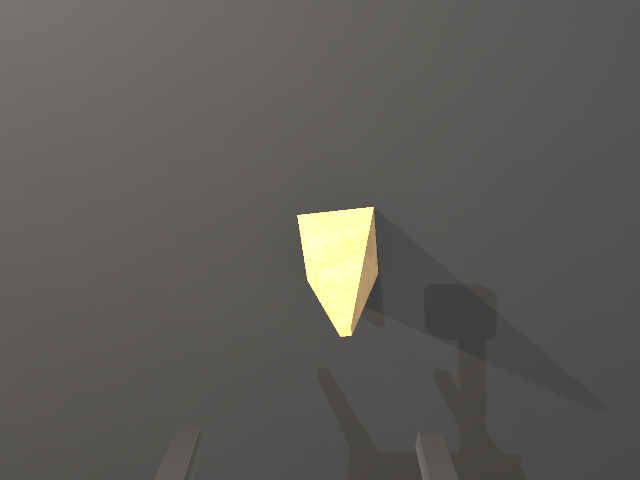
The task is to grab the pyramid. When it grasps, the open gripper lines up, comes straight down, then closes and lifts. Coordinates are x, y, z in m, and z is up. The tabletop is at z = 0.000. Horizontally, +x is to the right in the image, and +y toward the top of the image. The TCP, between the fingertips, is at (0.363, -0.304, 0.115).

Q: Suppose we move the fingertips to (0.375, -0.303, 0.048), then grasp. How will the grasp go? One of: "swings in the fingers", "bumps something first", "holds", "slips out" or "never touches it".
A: holds

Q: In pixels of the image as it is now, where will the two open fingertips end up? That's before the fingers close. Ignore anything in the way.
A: (269, 302) and (413, 304)

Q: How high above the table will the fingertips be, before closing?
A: 0.048 m
